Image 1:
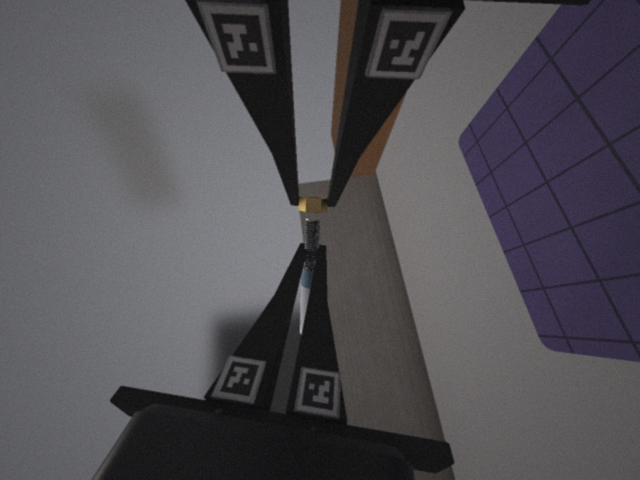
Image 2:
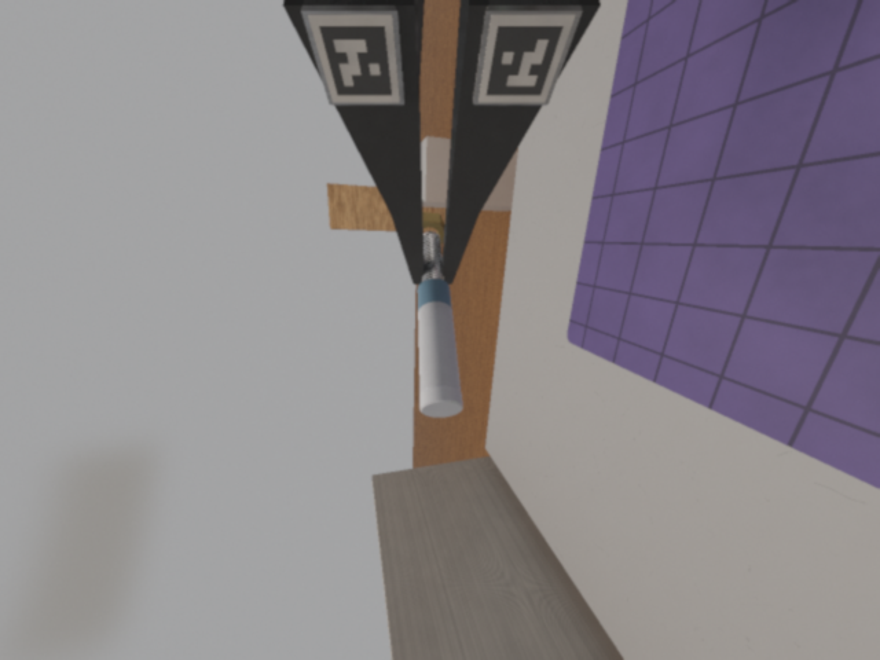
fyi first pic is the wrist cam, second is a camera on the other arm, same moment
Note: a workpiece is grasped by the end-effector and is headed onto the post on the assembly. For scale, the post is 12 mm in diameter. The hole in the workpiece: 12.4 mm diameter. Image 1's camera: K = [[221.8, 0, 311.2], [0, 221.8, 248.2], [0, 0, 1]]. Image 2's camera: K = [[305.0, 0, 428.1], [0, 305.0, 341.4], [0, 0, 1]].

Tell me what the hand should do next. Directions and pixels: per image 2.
Tilt the workpiece's rear end 3° closer to the camera, pivoting on its leading end. Move the workpiece 1 mm right and 2 mm closer to the camera. Then slide it straight on.
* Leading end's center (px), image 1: (312, 211)
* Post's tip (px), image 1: (312, 218)
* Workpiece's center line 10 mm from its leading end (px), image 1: (313, 197)
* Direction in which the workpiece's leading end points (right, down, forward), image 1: [-0.07, 0.96, 0.28]
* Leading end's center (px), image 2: (429, 236)
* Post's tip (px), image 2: (430, 239)
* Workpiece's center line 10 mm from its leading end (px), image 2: (429, 227)
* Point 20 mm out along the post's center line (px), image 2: (429, 219)
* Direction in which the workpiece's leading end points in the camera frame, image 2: [0.01, 0.80, -0.60]
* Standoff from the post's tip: 5 mm
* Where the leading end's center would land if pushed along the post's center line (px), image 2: (429, 242)
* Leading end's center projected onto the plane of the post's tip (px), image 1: (312, 217)
